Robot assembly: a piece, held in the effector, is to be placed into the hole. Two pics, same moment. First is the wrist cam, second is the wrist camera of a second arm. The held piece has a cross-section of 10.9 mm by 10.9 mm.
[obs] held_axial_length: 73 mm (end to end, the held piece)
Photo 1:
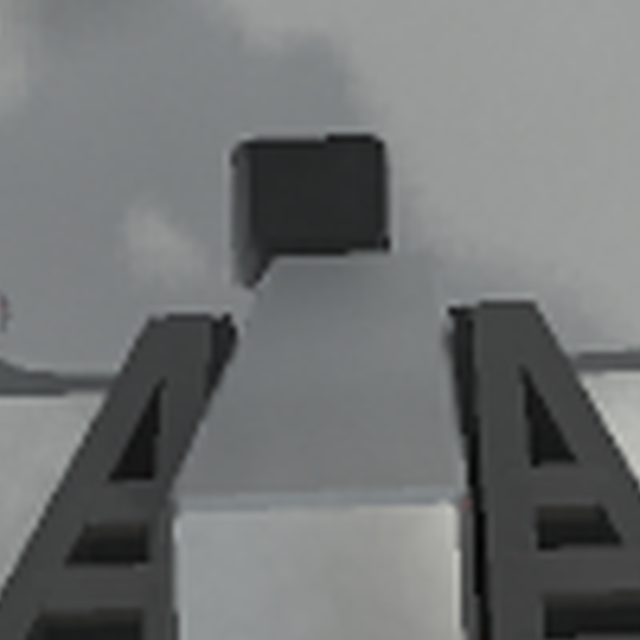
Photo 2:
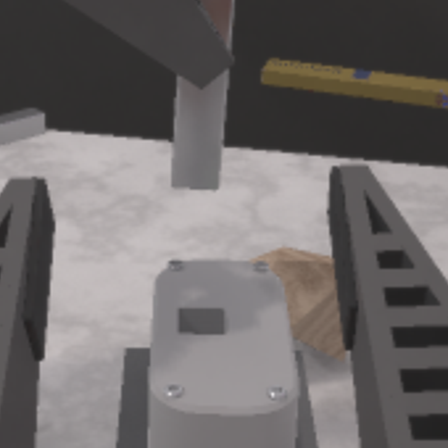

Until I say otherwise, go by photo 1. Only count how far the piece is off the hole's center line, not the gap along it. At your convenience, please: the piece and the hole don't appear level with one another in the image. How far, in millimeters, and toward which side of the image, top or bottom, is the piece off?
Toward the bottom, 2.5 mm
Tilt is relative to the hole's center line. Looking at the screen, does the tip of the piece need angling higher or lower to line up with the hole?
Higher
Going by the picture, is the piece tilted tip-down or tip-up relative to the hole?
tip-down
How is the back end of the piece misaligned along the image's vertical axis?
Tilted up
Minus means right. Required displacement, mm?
3.6 mm
